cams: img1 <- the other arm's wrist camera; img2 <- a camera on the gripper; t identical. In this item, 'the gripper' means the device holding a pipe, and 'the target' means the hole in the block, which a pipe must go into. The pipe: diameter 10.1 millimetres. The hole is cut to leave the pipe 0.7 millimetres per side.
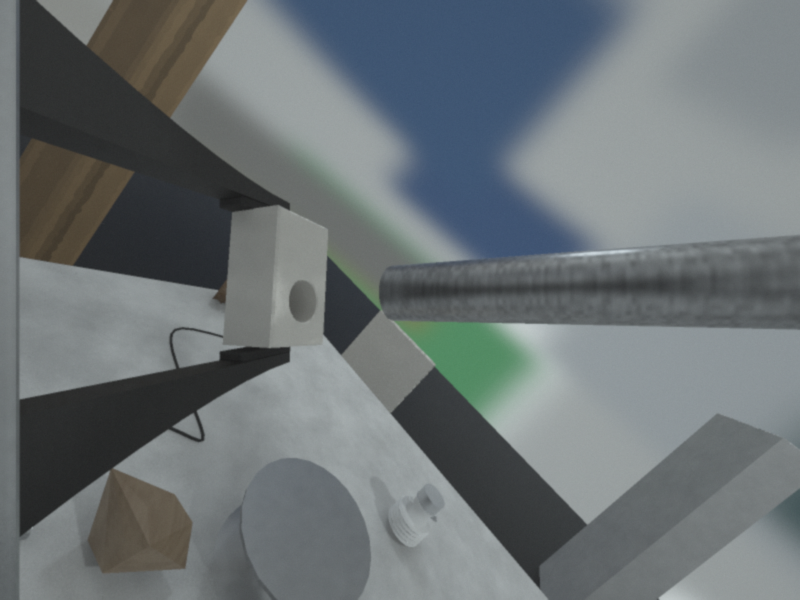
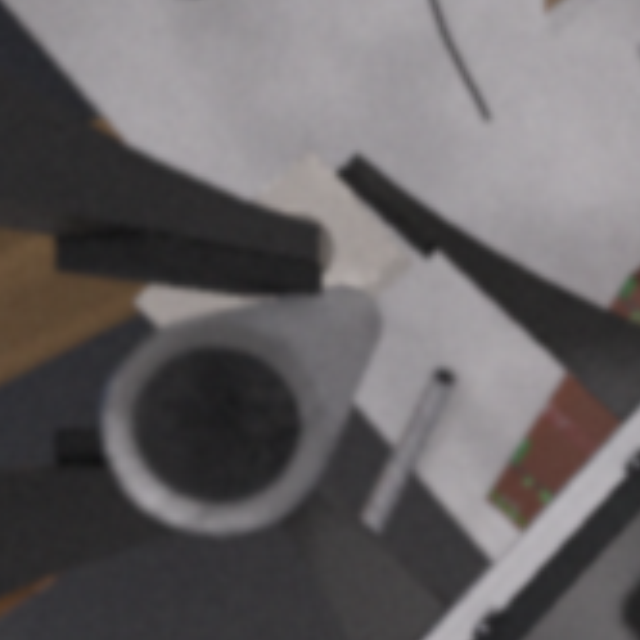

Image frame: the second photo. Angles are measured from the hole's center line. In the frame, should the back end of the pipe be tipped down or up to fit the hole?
up
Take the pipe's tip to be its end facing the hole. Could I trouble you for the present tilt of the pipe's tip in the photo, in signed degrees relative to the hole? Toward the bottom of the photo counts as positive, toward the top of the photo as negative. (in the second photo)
-6°
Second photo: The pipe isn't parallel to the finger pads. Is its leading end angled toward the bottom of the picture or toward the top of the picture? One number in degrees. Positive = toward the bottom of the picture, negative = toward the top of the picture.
-7
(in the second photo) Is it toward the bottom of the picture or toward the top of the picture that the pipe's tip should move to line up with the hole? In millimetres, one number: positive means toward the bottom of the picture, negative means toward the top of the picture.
-13
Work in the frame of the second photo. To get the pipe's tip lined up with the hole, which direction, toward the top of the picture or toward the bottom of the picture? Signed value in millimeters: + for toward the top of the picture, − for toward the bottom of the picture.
13
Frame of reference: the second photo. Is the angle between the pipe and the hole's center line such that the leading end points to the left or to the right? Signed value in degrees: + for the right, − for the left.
-5
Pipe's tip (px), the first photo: (394, 293)
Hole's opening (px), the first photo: (304, 301)
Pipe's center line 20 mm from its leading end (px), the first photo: (506, 290)
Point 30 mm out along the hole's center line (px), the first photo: (407, 300)
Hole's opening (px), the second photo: (295, 249)
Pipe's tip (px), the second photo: (343, 323)
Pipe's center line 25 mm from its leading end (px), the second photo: (331, 333)
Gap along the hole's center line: 34 mm
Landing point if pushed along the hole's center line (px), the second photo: (376, 336)
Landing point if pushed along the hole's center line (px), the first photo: (252, 295)
